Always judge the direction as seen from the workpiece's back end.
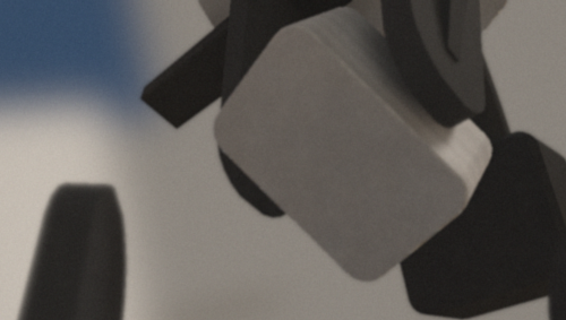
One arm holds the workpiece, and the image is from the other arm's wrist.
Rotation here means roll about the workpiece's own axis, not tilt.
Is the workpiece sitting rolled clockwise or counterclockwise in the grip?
Clockwise
